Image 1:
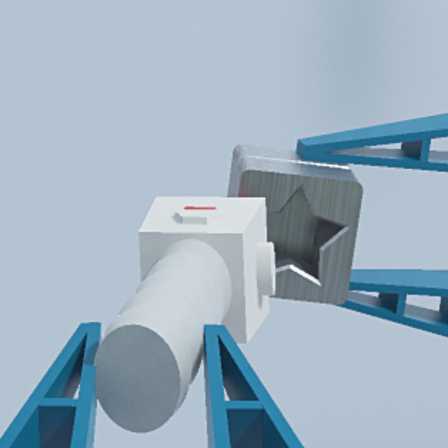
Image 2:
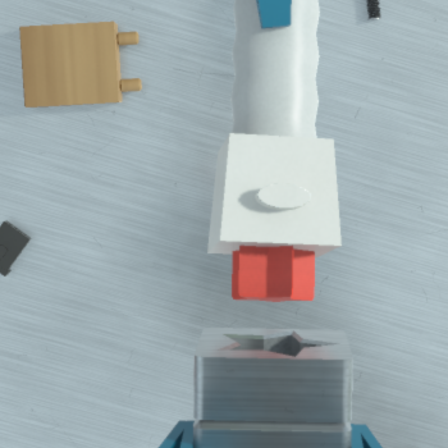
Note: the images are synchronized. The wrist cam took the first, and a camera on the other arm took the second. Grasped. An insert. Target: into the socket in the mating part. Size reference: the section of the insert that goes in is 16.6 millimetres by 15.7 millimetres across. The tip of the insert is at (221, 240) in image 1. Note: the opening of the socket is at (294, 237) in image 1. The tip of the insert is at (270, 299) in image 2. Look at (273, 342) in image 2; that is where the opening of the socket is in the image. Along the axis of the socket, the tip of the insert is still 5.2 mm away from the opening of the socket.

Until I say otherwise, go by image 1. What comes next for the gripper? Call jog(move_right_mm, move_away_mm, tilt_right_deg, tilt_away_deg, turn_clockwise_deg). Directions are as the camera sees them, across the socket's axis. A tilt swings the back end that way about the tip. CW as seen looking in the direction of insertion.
jog(14.8, 5.5, 12, 6, 10)
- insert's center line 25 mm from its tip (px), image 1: (198, 278)
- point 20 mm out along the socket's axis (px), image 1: (307, 270)
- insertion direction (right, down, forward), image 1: [-0.01, -0.15, 0.99]
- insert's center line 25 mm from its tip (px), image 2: (273, 173)
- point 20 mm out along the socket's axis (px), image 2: (275, 232)
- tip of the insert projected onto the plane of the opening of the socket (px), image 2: (270, 325)
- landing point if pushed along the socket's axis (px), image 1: (219, 232)
